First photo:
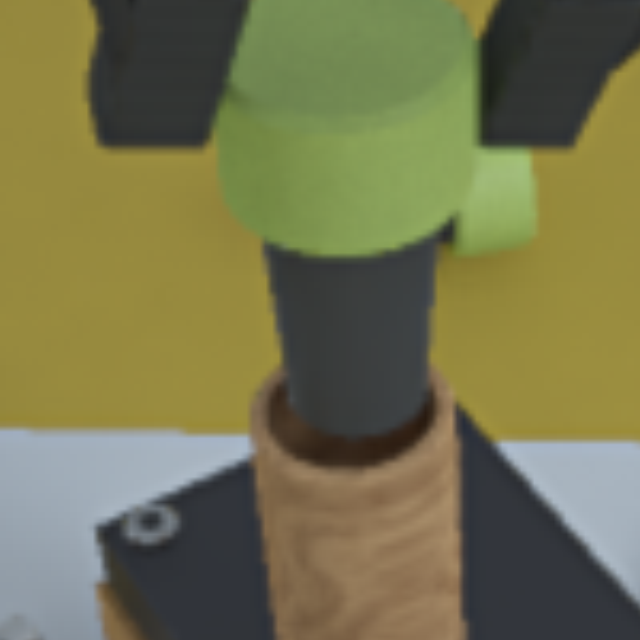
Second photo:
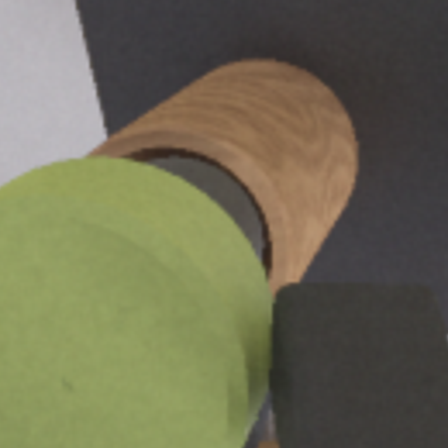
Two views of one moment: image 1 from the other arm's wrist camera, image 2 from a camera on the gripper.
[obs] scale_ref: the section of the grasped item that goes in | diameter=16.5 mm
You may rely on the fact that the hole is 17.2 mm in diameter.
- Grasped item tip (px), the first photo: (357, 388)
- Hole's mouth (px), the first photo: (350, 408)
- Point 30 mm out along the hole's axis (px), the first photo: (329, 160)
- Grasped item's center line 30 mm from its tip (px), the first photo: (345, 135)
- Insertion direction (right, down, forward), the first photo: [0.09, 0.61, 0.79]
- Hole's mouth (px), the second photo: (167, 251)
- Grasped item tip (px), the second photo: (176, 242)
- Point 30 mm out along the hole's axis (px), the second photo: (66, 354)
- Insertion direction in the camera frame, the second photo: [0.27, -0.27, 0.92]
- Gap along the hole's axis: 1.4 mm
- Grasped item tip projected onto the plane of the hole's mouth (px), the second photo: (180, 239)
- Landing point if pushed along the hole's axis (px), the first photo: (358, 398)
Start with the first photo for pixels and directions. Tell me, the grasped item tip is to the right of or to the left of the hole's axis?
Right
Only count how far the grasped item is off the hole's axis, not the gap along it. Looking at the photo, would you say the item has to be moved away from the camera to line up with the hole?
No
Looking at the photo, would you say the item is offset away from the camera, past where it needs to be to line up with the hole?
Yes
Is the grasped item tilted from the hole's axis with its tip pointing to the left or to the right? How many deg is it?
Left, 1 degree
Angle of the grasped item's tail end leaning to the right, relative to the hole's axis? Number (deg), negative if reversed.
1
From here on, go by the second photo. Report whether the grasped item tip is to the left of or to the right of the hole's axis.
Right
